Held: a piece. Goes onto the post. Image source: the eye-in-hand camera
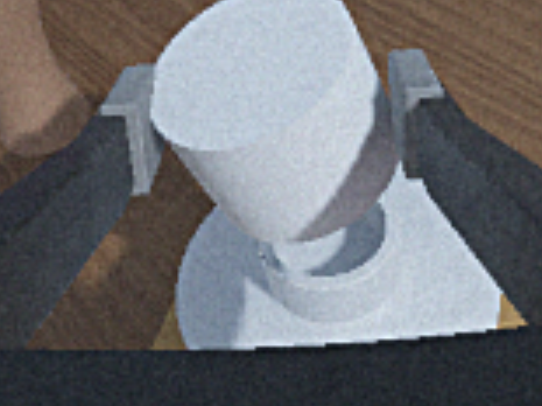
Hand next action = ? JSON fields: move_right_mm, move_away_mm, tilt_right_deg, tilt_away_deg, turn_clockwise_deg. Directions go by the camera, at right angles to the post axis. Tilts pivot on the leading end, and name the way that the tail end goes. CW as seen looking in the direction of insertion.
{"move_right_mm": 1.4, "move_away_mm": 7.5, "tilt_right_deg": 14, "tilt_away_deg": 0, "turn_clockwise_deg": 0}
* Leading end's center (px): (307, 160)
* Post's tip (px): (327, 226)
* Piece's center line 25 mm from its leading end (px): (252, 69)
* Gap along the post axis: 32 mm
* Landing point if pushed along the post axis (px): (326, 255)
